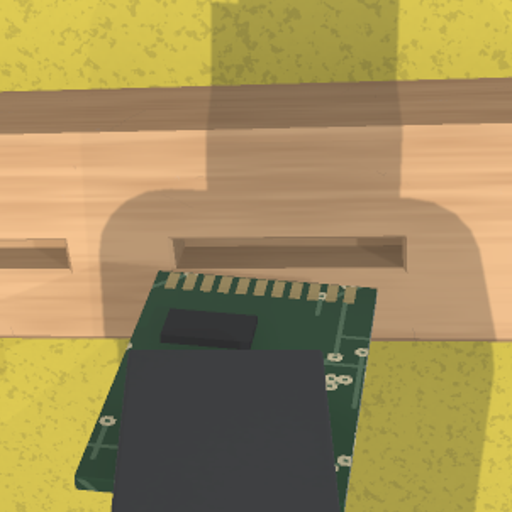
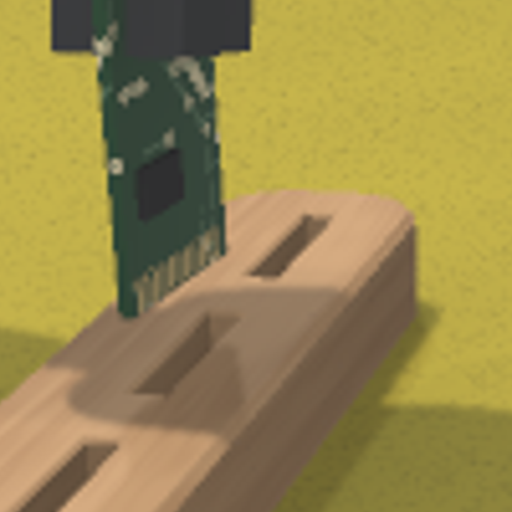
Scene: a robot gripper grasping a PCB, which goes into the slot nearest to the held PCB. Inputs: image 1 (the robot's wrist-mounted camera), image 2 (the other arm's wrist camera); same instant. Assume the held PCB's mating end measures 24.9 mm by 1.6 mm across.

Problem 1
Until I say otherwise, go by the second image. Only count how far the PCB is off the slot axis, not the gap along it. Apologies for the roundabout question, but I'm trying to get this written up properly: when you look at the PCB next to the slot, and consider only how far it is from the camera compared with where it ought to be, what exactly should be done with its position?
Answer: Move it farther from the camera
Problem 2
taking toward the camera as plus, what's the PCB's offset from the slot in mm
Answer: +0.8 mm
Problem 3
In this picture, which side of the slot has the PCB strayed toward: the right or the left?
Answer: It has strayed toward the left.
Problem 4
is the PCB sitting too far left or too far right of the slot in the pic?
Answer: too far left
